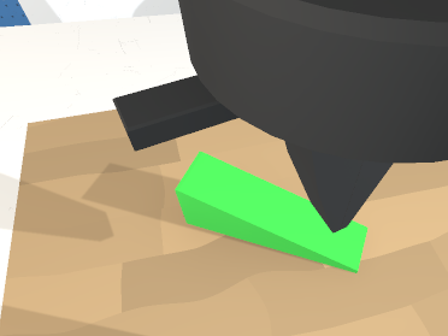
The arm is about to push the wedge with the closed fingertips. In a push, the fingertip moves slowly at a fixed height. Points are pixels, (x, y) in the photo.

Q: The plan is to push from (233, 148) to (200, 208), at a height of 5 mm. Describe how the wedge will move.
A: It slides, and turns counterclockwise by about 35° (seen from above).
